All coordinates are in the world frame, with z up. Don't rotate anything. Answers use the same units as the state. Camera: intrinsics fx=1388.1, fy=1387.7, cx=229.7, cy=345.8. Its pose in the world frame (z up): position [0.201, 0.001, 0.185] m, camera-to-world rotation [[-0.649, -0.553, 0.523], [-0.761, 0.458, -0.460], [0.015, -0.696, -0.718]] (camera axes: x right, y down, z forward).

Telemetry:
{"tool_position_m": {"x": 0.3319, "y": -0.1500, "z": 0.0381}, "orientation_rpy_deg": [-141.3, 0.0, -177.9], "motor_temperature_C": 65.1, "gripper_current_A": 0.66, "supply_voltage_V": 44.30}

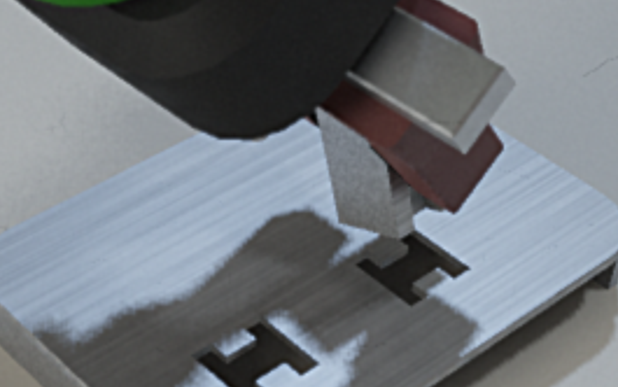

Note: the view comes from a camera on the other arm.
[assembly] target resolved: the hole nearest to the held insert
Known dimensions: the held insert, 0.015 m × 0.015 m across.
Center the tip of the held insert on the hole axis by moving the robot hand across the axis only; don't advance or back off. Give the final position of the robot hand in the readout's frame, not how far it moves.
{"x": 0.3274, "y": -0.1499, "z": 0.0381}
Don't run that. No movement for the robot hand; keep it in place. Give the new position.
{"x": 0.3319, "y": -0.1500, "z": 0.0381}
